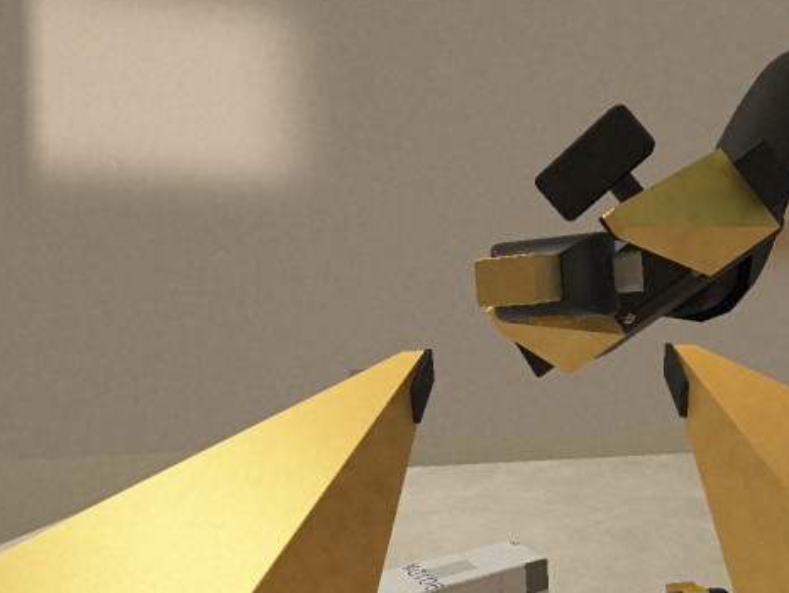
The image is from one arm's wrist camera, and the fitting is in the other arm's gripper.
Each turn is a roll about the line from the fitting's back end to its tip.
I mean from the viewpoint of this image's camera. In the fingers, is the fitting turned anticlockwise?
no
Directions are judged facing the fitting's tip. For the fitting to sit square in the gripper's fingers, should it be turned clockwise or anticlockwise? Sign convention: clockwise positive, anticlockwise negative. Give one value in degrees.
-31
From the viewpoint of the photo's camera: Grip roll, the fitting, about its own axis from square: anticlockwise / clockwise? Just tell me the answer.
clockwise
